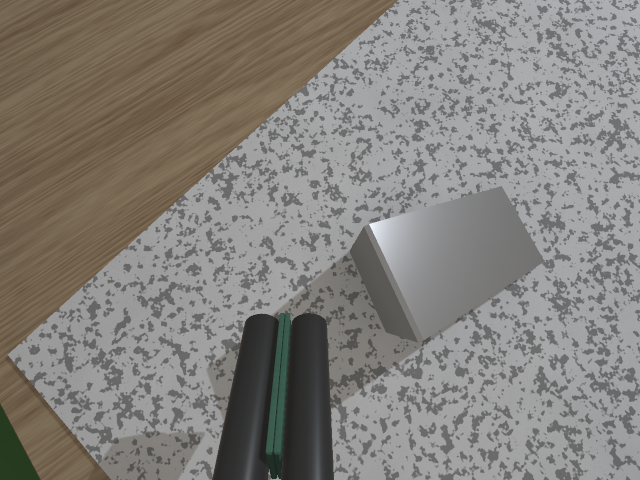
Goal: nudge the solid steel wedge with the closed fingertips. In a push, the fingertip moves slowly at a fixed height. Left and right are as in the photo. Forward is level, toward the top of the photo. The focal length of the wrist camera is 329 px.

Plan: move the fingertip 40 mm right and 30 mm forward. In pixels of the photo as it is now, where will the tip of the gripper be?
(398, 244)

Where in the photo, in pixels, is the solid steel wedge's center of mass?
(434, 261)

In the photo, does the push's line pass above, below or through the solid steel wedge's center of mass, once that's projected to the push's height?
Above it

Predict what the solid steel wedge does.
It slides, and turns clockwise by about 10° (seen from above).

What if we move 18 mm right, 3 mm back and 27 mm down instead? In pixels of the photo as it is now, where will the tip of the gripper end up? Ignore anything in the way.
(334, 331)

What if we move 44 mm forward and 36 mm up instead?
(278, 164)

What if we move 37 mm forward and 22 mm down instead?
(292, 236)

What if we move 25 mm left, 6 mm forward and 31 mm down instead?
(236, 308)

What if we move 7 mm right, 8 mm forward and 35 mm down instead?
(307, 305)

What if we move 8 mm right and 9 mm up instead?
(309, 329)
